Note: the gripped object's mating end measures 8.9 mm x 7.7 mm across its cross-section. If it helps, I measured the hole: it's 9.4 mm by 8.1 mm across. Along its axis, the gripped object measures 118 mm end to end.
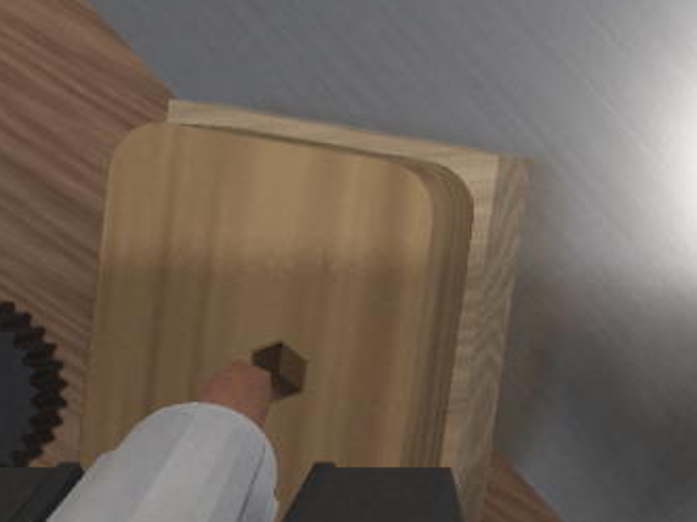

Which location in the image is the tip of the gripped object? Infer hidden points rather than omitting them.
(242, 388)

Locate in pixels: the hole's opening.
(275, 372)

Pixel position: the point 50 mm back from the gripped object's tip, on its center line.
(194, 477)

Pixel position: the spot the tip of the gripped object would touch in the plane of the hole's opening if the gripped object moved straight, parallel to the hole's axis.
(275, 378)

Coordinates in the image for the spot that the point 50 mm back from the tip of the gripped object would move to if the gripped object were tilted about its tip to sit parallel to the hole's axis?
(22, 460)

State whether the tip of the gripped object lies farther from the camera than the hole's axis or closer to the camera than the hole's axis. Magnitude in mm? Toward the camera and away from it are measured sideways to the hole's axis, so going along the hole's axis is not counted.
farther, 0.4 mm

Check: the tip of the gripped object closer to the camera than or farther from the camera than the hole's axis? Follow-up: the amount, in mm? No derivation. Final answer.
farther, 0.4 mm

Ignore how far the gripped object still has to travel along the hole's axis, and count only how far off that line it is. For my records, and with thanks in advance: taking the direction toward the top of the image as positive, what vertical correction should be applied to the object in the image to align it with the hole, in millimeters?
+0.7 mm

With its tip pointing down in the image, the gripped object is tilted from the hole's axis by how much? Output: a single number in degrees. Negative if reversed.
-9

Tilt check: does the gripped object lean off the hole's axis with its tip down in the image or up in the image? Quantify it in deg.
up, 9°

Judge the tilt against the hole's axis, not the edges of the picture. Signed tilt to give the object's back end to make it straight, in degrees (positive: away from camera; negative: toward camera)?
+18°

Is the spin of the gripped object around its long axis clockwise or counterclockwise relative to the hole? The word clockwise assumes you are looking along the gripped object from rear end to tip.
counterclockwise

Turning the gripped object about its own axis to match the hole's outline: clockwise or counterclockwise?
clockwise
